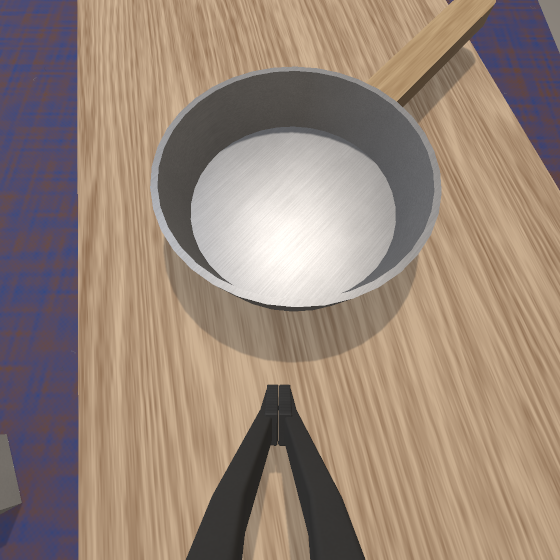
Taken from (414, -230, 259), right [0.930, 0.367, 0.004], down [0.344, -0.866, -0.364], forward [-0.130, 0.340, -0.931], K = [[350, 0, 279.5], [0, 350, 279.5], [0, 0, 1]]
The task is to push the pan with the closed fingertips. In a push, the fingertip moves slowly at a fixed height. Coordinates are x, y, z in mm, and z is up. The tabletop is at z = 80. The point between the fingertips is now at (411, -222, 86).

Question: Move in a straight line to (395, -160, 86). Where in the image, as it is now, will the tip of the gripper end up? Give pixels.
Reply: (295, 272)

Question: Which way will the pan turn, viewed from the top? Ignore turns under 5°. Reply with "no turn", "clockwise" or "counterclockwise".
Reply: no turn

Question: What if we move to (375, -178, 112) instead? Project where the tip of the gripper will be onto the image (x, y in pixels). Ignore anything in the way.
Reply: (241, 268)
